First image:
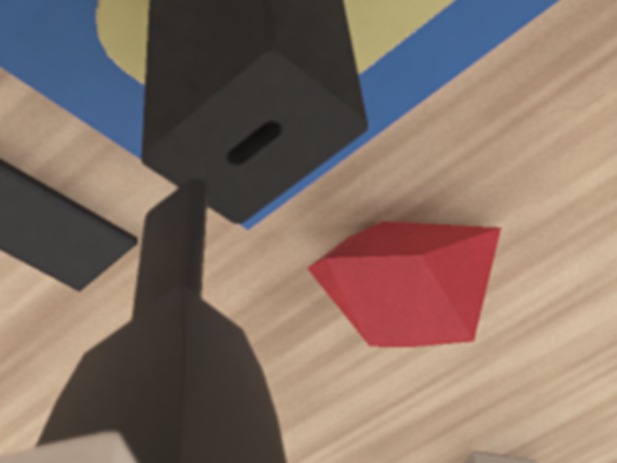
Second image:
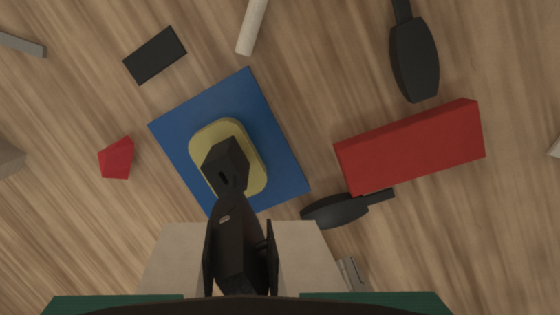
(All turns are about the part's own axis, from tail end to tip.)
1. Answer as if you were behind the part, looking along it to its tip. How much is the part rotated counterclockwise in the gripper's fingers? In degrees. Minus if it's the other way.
25
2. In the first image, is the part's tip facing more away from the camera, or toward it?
Away
